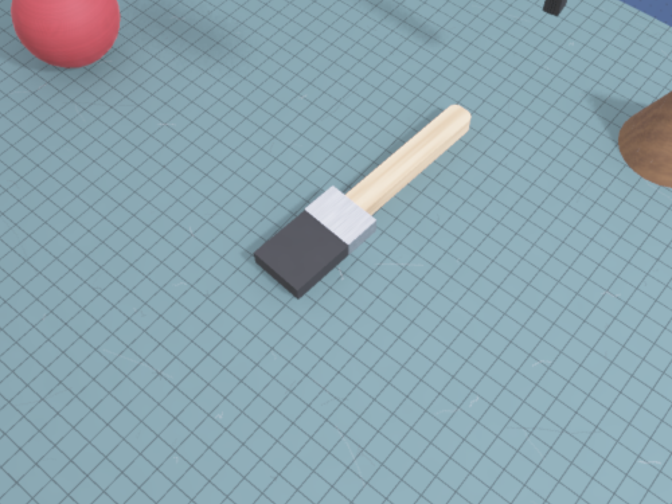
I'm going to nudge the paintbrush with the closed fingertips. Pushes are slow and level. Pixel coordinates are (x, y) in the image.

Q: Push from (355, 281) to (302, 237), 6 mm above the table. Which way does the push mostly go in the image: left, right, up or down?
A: left

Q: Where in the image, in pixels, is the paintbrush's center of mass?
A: (359, 204)

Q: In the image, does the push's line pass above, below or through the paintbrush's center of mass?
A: Below it

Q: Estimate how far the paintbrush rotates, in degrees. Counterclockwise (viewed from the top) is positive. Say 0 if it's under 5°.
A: -19
